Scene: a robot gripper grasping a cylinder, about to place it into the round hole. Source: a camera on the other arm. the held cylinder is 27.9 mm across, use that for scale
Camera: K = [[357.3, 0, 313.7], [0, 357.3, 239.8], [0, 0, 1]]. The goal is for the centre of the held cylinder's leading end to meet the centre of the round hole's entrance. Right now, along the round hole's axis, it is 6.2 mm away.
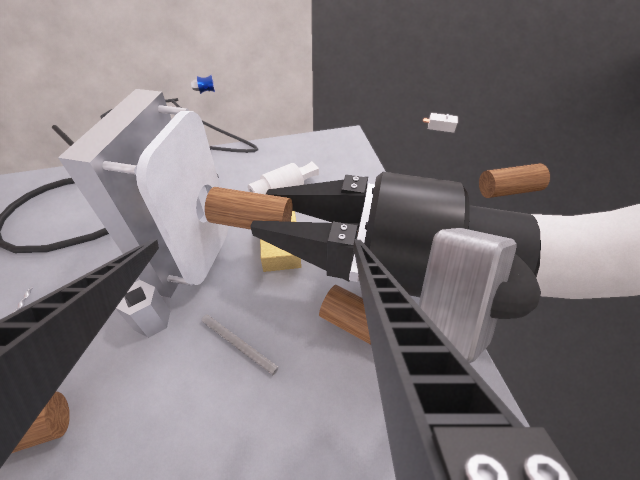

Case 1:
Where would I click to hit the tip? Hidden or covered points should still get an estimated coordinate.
x=213, y=204
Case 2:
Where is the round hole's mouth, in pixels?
x=205, y=203
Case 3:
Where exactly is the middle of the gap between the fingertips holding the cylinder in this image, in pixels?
x=259, y=211
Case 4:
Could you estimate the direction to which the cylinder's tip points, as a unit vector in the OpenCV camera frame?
[-0.97, -0.17, 0.15]
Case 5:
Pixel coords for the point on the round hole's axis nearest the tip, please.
x=213, y=204
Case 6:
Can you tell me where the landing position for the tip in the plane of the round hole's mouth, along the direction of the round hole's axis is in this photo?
x=205, y=203
